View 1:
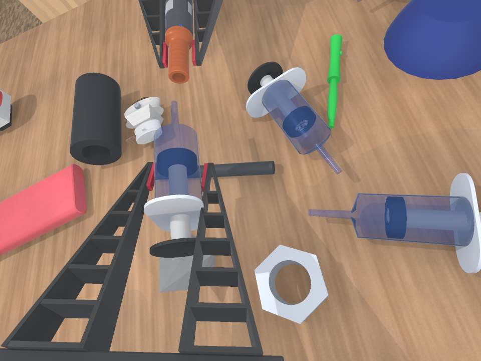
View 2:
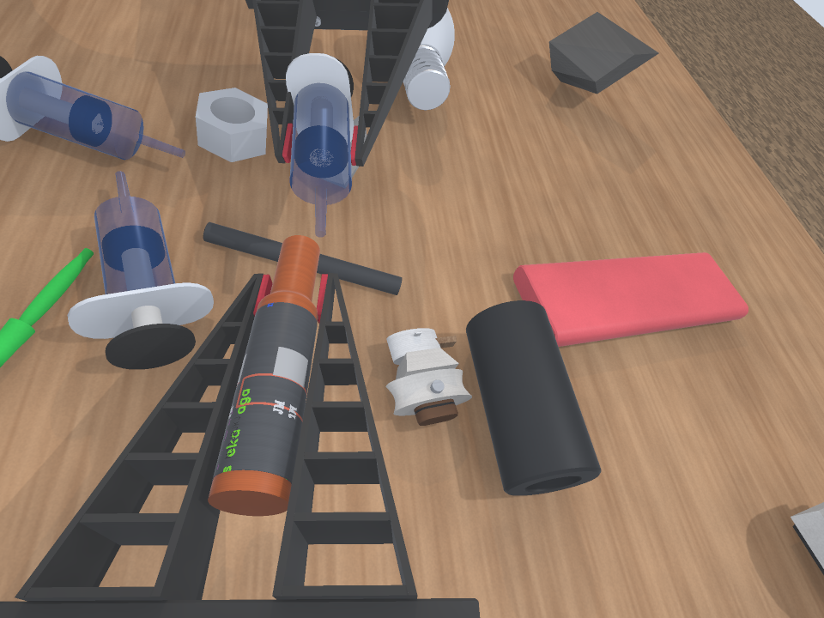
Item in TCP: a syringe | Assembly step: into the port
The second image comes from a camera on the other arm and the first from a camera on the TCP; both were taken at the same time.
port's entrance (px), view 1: (178, 77)
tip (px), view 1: (174, 102)
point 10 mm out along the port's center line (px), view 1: (178, 92)
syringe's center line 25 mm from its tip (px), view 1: (176, 138)
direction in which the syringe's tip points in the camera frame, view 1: [-0.14, -0.88, 0.45]
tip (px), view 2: (320, 234)
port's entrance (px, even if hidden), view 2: (301, 248)
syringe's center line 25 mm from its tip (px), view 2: (321, 181)
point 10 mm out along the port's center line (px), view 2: (305, 227)
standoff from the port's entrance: 12.7 mm
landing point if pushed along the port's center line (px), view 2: (316, 260)
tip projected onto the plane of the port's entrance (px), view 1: (174, 83)
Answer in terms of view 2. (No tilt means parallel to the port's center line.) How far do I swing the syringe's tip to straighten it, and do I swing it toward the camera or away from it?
6.4°, toward the camera
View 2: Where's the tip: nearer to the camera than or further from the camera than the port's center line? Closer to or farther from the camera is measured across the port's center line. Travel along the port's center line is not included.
further
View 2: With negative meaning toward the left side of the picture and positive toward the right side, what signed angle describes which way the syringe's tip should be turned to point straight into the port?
-6.9°
